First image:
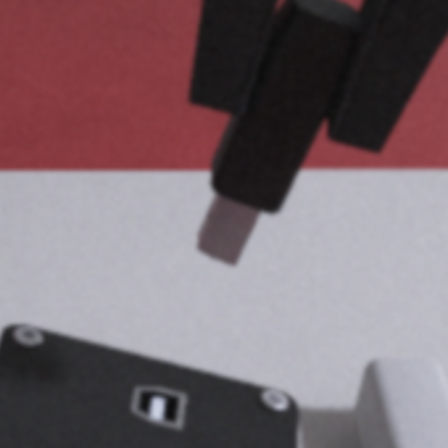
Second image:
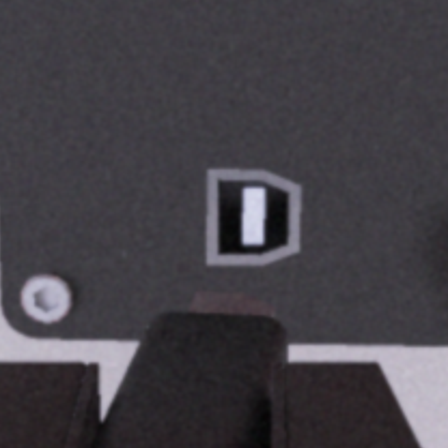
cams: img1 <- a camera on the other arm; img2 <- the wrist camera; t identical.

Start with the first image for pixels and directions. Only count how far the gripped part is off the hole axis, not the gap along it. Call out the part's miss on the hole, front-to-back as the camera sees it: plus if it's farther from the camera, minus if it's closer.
+1.2 mm

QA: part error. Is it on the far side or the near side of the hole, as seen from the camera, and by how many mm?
Far side, 1.2 mm

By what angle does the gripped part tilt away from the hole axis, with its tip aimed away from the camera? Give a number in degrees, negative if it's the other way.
-3

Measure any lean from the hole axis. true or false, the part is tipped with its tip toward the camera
true

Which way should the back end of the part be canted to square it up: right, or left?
It should be canted left.

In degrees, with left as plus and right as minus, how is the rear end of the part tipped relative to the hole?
-6°

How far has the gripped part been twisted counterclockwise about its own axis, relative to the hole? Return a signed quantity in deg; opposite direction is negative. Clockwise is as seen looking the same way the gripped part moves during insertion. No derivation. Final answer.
1
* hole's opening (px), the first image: (158, 405)
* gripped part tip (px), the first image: (215, 249)
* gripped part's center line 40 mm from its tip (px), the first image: (320, 20)
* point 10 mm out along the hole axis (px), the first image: (171, 365)
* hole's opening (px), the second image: (253, 218)
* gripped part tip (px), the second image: (236, 331)
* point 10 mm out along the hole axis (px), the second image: (252, 243)
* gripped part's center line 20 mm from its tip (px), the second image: (205, 419)
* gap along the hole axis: 35.1 mm
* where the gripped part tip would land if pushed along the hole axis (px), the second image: (241, 226)
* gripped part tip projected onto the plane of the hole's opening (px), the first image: (165, 403)
